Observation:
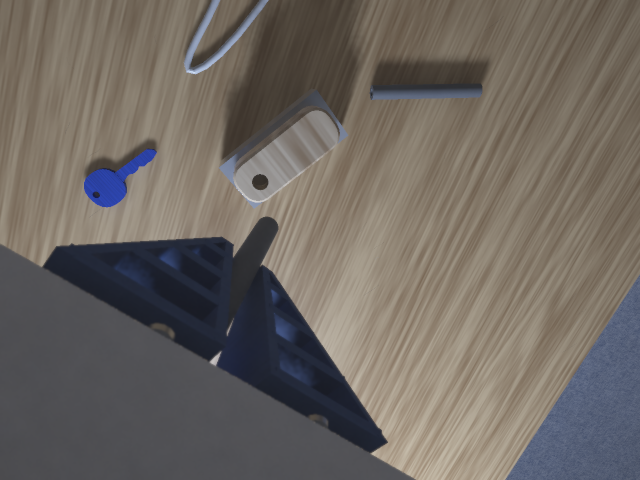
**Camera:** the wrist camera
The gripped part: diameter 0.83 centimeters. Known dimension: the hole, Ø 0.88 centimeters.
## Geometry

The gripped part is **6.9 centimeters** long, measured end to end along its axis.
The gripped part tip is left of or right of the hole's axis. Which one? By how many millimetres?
Right, 0.5 mm
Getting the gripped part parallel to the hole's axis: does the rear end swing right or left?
Right
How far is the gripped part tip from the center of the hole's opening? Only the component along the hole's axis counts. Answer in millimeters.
Unclear from nearly end-on: roughly 70 to 94 mm. A look from the side would settle it.
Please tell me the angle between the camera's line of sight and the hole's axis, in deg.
13°
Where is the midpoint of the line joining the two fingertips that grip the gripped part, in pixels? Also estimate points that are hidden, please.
[241, 261]
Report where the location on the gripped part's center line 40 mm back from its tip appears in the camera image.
[240, 272]
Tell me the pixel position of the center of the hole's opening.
[260, 182]
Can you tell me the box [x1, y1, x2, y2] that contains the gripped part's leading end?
[256, 216, 278, 237]
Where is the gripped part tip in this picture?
[267, 227]
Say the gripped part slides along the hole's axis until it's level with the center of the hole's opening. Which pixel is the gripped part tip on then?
[261, 181]
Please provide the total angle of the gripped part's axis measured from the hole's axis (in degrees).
13°
